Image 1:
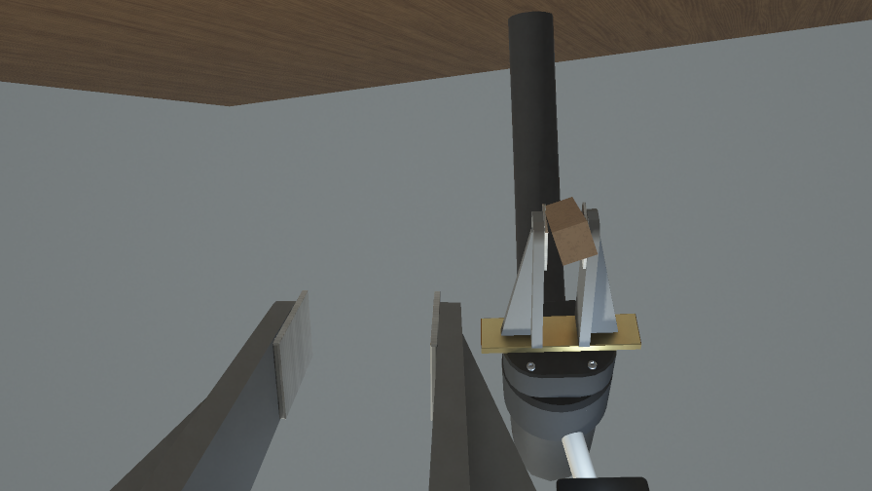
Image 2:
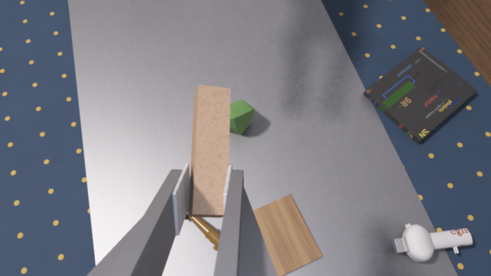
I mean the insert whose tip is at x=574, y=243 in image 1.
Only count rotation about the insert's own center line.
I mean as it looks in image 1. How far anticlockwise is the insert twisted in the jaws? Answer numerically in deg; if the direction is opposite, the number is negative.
17
